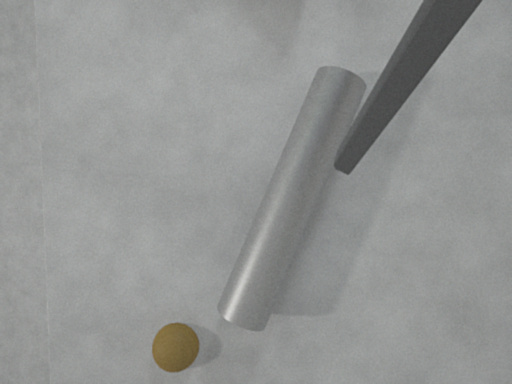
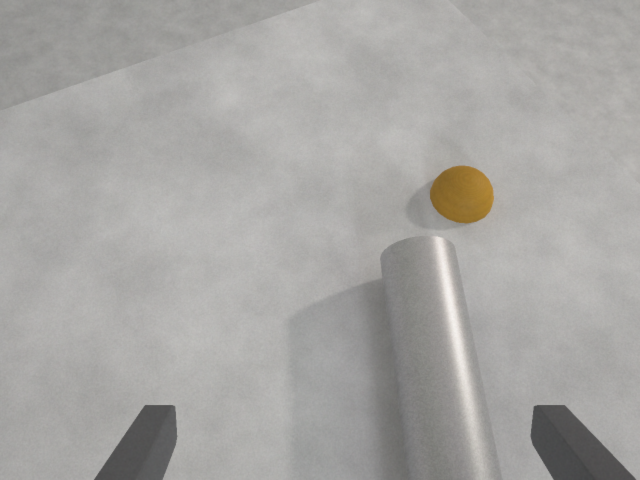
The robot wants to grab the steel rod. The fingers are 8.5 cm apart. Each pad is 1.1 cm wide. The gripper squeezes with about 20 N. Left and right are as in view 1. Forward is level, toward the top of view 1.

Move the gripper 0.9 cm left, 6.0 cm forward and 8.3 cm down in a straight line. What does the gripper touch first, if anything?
Nothing
